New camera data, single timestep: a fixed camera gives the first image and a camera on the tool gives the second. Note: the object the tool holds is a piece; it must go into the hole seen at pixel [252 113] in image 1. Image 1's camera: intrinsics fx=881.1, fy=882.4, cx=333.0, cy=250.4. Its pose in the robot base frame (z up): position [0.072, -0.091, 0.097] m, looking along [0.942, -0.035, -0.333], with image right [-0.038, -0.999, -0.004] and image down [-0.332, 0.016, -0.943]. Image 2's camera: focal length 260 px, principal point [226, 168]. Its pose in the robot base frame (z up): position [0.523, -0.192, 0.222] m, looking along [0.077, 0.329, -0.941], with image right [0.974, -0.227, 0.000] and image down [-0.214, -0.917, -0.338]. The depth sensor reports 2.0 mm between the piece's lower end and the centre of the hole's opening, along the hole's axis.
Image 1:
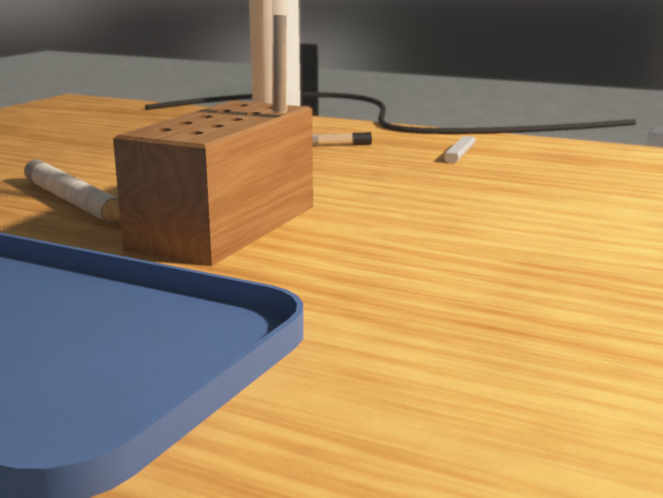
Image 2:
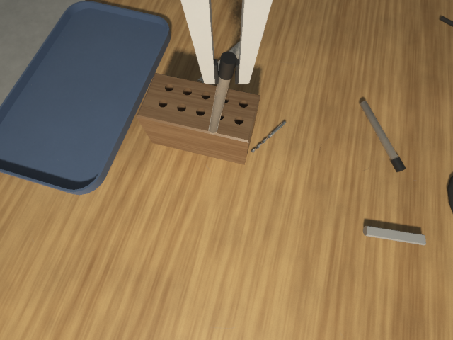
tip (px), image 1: [279, 112]
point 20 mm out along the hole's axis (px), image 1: [251, 76]
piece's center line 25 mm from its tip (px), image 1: [279, 64]
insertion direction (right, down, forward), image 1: [0.00, 0.94, 0.33]
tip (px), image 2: [212, 130]
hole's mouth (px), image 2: [219, 116]
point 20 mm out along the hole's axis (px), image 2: [219, 103]
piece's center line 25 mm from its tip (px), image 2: [215, 116]
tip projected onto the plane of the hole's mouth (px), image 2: [212, 131]
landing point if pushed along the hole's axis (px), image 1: [279, 116]
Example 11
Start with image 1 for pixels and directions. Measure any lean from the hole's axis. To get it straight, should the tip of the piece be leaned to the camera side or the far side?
Lean it 8.8° to the far side.
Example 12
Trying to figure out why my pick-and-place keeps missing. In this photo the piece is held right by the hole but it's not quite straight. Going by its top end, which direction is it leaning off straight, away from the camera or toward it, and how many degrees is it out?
Away from the camera, 8.8°
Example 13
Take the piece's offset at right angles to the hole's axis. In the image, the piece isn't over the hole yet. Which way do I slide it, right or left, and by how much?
Left, 14 mm
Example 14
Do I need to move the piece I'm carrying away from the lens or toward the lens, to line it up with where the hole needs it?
I need to move it away from the lens.
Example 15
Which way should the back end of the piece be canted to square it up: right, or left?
It should be canted left.
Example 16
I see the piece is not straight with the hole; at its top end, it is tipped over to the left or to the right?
It is tipped to the right.
